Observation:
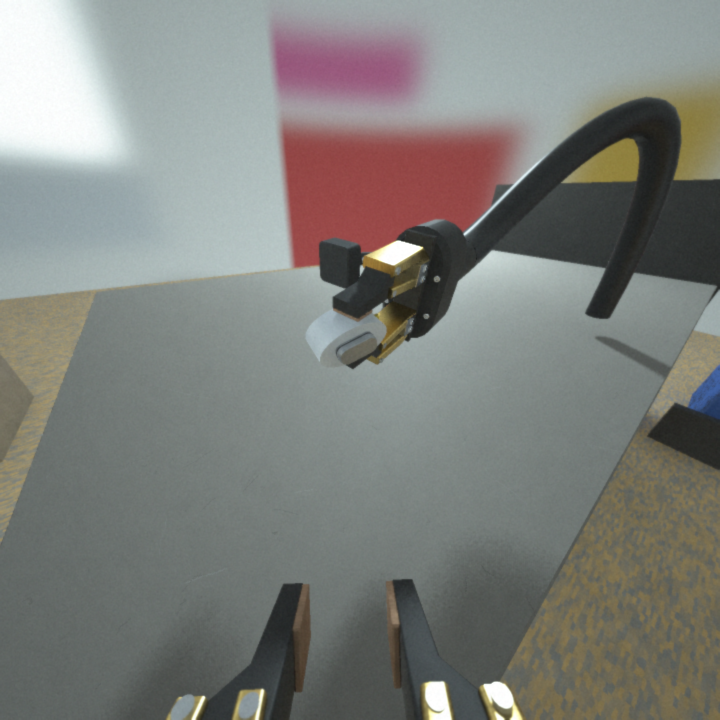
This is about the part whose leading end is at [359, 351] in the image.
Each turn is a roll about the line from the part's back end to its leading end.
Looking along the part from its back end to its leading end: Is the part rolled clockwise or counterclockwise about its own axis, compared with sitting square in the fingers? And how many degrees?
Clockwise, 16 degrees
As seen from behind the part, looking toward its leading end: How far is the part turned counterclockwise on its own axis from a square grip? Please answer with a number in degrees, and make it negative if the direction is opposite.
-16
